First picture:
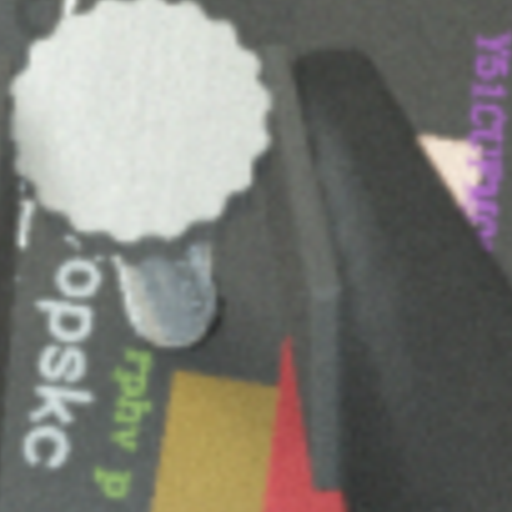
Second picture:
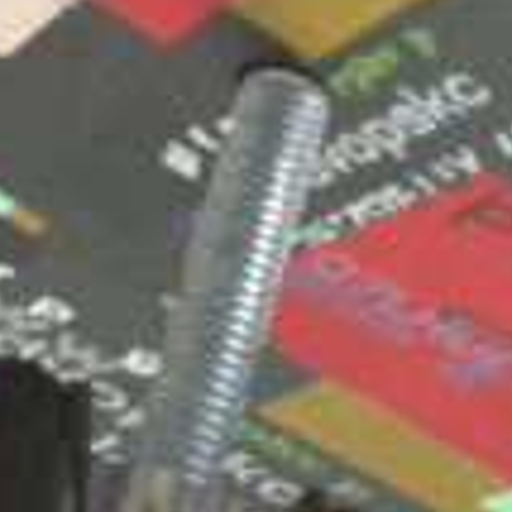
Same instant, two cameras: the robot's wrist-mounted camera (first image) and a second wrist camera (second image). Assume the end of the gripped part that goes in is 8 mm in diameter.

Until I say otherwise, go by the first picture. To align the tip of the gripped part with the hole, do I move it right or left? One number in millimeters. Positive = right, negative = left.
0.3
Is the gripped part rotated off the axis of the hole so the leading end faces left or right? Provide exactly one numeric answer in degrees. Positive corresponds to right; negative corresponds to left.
3
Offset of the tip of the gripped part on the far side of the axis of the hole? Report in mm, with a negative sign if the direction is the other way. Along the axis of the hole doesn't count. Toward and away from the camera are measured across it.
-0.4
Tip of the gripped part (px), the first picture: x=171, y=307
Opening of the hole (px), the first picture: x=175, y=303
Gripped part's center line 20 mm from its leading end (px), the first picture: x=159, y=233
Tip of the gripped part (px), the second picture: x=286, y=94
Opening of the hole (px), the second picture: x=282, y=91
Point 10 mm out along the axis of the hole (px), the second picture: x=248, y=182
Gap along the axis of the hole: 0.3 mm
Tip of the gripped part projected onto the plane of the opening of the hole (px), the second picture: x=287, y=91
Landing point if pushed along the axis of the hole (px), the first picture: x=171, y=308
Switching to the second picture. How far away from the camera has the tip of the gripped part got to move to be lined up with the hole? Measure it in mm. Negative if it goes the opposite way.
0.4
